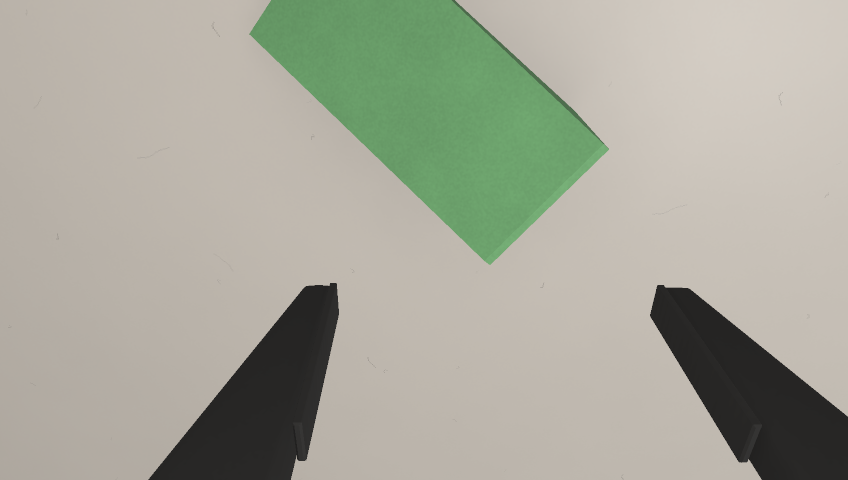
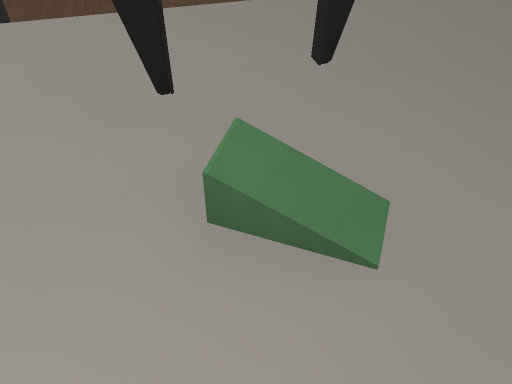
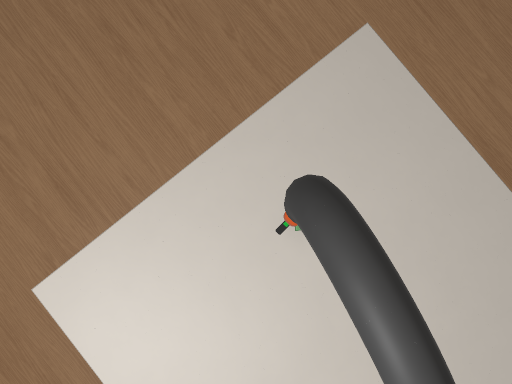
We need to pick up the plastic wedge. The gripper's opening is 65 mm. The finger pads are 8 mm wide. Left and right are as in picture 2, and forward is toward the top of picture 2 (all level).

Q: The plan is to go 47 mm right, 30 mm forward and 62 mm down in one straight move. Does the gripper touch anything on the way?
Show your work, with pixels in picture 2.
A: Path of the gripper's tip: [246, 74] to [328, 140]
Height above the table: 62 mm to 1 mm
After 39 mm, a finger hits the plastic wedge at [228, 128].
Answer: Yes.
